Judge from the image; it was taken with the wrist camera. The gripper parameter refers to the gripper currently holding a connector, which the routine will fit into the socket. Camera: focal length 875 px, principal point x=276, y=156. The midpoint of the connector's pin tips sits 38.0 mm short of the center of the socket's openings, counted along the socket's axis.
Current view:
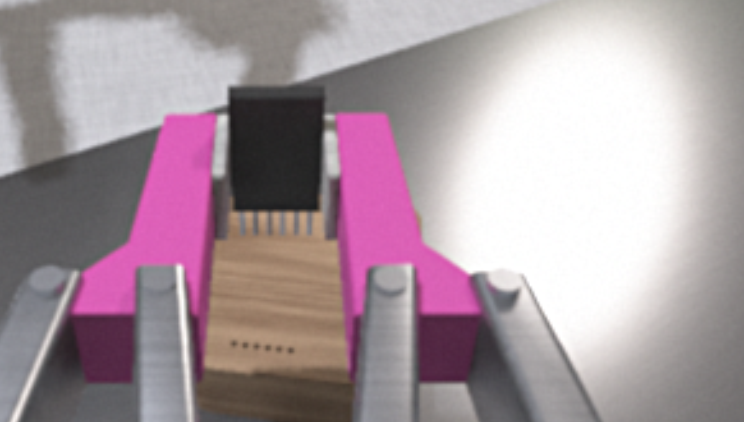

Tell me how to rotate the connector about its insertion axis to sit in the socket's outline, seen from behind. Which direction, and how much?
Clockwise, 9 degrees
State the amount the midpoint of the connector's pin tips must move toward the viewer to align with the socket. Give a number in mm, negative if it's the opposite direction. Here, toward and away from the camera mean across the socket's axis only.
-4.8
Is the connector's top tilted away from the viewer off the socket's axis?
no
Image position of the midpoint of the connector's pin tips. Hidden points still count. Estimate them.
x=276, y=233
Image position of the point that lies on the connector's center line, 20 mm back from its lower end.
x=276, y=152
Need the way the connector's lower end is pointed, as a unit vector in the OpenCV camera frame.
[0.00, 0.77, 0.64]
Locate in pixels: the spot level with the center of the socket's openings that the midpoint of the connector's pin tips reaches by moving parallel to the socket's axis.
x=276, y=364
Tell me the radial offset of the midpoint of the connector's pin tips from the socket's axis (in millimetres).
5.7
